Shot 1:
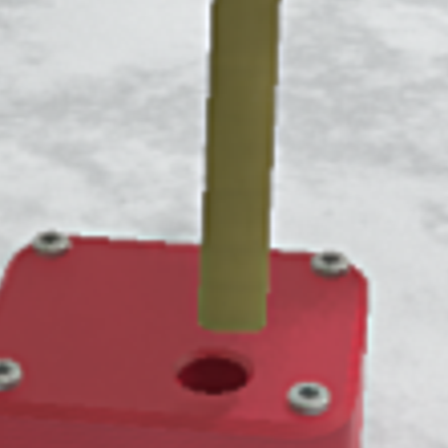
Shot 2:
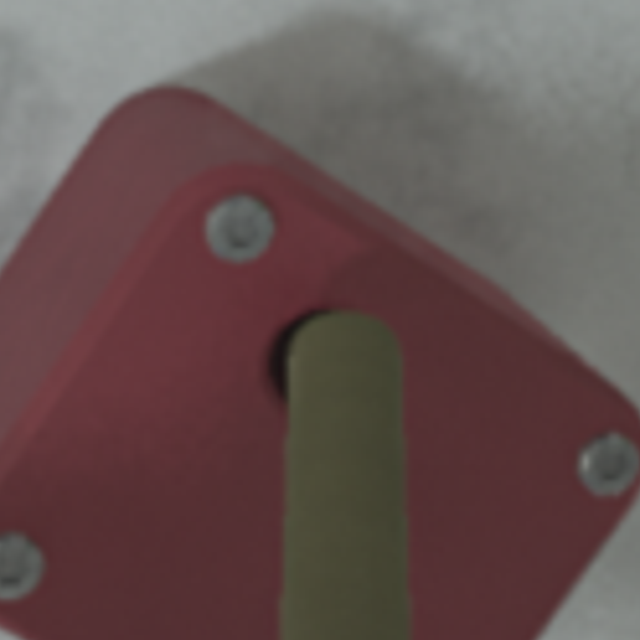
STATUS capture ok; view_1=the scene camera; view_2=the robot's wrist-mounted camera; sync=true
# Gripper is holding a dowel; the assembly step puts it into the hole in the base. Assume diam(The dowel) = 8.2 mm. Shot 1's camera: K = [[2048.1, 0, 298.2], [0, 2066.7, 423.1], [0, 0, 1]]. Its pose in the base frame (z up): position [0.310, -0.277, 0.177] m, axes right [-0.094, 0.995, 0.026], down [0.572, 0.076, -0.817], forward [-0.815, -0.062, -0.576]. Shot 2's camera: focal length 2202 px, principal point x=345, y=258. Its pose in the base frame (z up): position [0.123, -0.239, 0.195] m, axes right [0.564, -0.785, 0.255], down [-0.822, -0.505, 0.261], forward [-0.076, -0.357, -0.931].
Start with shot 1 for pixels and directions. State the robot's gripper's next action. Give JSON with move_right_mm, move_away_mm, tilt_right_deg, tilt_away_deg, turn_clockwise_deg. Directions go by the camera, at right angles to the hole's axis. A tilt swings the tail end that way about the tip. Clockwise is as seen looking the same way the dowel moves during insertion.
{"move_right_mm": -2.2, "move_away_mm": 3.1, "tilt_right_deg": -2, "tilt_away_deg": -25, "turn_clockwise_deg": 0}
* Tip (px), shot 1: x=231, y=328
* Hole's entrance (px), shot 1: x=213, y=370
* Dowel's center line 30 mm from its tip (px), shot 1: x=243, y=72
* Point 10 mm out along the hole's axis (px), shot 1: x=213, y=300
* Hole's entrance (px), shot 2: x=324, y=364
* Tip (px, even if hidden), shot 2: x=345, y=349
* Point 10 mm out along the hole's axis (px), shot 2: x=357, y=405
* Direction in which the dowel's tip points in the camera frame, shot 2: [0.00, -0.59, 0.80]
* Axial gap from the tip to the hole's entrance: 0.0080 m
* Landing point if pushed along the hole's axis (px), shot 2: x=319, y=318
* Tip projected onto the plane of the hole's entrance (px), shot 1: x=230, y=385
